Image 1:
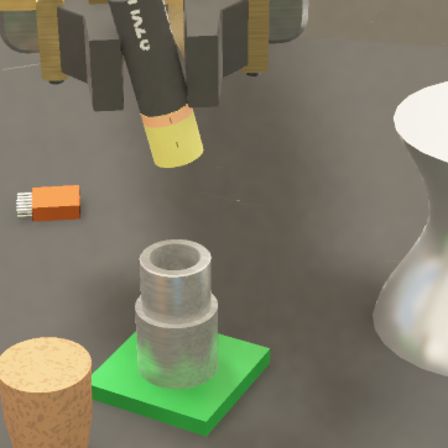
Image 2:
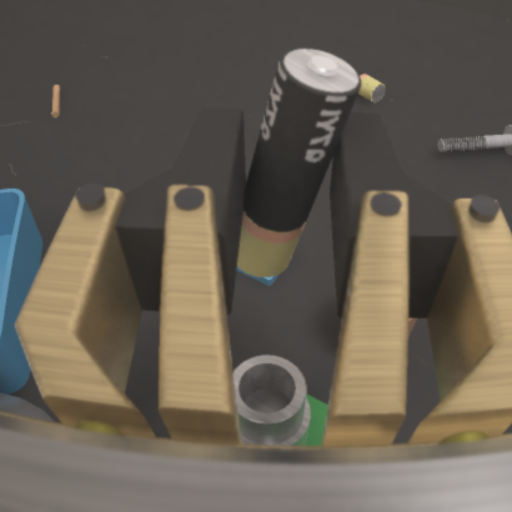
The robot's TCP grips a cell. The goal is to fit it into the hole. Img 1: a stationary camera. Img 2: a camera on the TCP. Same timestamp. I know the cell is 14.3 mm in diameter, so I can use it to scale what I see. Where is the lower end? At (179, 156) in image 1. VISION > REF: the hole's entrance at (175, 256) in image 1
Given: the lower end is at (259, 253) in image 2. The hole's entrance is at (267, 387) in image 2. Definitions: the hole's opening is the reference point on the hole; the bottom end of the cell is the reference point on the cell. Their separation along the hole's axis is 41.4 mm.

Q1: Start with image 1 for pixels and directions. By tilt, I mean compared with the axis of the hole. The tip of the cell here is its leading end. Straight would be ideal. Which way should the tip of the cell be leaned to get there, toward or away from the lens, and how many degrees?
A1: Away from the lens, 3°

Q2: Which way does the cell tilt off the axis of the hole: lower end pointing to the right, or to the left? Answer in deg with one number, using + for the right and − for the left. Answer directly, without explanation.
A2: 13

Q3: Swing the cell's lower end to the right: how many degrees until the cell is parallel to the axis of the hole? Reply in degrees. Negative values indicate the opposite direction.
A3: -13

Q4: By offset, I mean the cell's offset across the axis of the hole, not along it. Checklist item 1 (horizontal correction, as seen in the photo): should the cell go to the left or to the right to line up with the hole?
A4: Left

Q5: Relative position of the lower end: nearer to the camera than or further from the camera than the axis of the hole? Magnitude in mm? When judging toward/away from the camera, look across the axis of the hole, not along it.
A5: 13.8 mm nearer

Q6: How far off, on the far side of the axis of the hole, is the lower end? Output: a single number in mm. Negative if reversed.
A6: -13.8
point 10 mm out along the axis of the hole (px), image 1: (174, 228)
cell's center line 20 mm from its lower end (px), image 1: (161, 92)
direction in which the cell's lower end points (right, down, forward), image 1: [0.27, 0.81, 0.52]
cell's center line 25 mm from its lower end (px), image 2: (285, 176)
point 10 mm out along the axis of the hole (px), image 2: (266, 370)
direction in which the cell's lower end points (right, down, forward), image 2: [-0.26, 0.71, 0.65]
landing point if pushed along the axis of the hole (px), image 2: (262, 345)
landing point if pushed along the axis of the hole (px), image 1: (182, 280)
